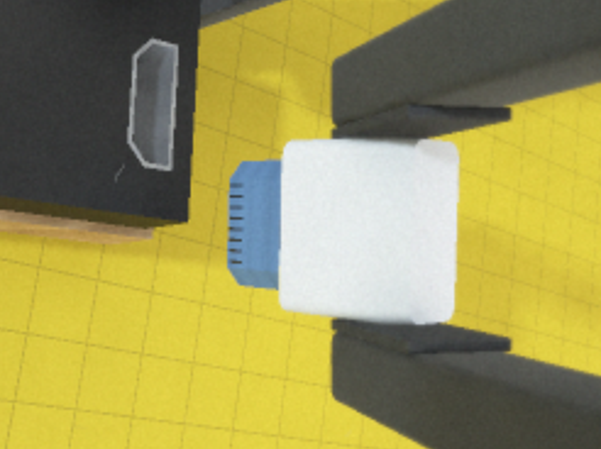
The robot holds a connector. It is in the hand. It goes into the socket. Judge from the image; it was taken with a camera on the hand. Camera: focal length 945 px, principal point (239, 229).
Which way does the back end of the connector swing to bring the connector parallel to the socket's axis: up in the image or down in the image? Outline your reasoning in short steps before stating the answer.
Tip at (242, 223)
30 mm back along its center line: (372, 229)
If it were straight, that would be at (356, 208)
The difference has a component of 25.1 px down in the image
At about 6.27 px/mm, that's 25.1 / 6.27 = 4.0 mm
Its back end leans asin(4.0 / 30) = 8° that way, so its tip points up in the image
=> up

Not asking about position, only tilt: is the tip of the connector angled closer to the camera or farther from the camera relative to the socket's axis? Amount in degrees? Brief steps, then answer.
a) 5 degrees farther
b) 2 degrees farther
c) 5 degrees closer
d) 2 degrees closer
Tip at (242, 223)
30 mm back along its center line: (372, 229)
If it were straight, that would be at (356, 208)
The difference has a component of 12.6 px farther from the camera
At about 4.59 px/mm, that's 12.6 / 4.59 = 2.7 mm
Its back end leans asin(2.7 / 30) = 5° that way, so its tip points closer to the camera
=> c

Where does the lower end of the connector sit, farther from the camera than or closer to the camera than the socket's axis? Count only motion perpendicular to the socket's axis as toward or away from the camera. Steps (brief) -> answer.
Tip at (242, 223), socket at (153, 103)
Gap along the axis ≈ 13.3 mm
Pushed straight in, it lands at (201, 228)
Its miss has a component of 18.1 px farther from the camera
Scale that way ≈ 4.34 px/mm
Offset = 18.1 / 4.34 = 4.2 mm
=> farther

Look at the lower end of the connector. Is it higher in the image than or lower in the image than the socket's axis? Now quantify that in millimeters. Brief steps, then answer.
Tip at (242, 223), socket at (153, 103)
Gap along the axis ≈ 13.3 mm
Pushed straight in, it lands at (201, 228)
Its miss has a component of 133.4 px down in the image
Scale that way ≈ 5.23 px/mm
Offset = 133.4 / 5.23 = 25.5 mm
=> 25.5 mm lower

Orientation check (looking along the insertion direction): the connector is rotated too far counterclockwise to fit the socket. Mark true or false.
True

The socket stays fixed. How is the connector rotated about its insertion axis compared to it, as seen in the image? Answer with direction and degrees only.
counterclockwise 7 degrees

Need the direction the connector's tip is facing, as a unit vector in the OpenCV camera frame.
[-0.69, -0.04, 0.73]

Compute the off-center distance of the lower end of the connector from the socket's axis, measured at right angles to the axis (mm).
25.8
